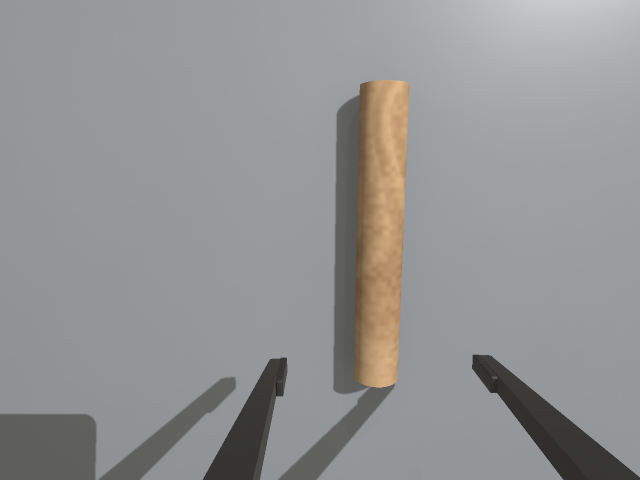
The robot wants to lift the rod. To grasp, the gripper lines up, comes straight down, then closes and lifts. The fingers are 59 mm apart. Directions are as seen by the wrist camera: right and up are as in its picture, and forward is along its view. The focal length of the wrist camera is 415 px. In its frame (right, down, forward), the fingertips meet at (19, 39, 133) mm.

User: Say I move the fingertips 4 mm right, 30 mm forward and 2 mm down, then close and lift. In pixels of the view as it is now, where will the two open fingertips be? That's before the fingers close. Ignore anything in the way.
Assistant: (302, 347) and (453, 344)

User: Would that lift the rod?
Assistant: Yes
